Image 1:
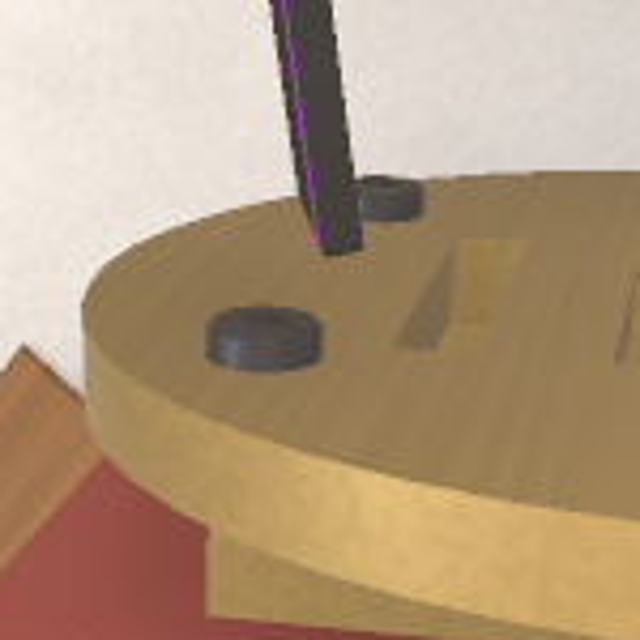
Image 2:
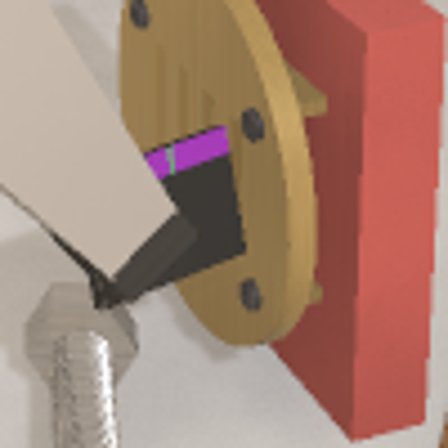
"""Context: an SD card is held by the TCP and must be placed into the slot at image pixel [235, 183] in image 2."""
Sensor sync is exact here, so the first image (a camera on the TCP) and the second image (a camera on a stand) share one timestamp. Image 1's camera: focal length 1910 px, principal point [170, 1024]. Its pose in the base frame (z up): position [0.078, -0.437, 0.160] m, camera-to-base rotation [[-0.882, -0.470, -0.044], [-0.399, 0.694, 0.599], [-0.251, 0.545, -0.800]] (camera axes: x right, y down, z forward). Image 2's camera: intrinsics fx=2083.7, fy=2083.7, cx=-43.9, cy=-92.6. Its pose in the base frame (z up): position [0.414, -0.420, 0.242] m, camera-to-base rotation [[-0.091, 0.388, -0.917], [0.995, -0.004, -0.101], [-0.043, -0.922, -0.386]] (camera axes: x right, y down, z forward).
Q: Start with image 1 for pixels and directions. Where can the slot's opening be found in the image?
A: [465, 289]
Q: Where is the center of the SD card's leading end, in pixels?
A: [328, 221]
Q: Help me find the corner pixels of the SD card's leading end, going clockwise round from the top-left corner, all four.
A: [298, 196], [332, 189], [364, 251], [322, 259]
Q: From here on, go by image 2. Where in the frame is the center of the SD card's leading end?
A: [233, 188]
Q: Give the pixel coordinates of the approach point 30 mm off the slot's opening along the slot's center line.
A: [83, 216]
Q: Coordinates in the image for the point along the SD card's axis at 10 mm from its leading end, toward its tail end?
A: [188, 205]
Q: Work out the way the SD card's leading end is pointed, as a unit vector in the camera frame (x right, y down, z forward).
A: [0.86, -0.25, 0.45]
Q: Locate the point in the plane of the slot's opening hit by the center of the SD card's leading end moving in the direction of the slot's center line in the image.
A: [253, 183]
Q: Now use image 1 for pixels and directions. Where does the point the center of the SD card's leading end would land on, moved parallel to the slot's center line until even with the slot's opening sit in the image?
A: [324, 297]
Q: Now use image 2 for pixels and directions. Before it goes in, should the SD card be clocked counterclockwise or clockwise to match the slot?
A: clockwise
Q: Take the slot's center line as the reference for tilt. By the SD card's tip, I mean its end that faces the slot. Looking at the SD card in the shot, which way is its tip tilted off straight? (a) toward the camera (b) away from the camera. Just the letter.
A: b
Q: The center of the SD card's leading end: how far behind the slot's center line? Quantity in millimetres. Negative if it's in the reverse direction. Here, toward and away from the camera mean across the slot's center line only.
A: -8
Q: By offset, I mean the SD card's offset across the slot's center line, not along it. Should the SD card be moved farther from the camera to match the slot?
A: Yes
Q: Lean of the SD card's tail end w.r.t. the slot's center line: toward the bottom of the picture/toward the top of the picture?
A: down
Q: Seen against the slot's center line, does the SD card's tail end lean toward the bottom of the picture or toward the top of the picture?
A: down
